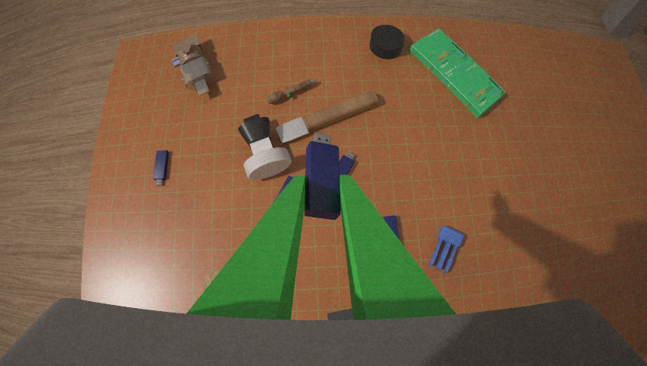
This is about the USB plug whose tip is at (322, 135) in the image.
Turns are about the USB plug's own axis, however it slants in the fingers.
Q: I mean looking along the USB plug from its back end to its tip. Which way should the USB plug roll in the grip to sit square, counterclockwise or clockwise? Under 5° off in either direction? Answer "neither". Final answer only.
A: counterclockwise
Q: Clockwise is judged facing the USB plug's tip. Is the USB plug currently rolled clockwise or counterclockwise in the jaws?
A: counterclockwise
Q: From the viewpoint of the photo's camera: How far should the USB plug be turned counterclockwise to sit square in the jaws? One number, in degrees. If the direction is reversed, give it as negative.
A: 19
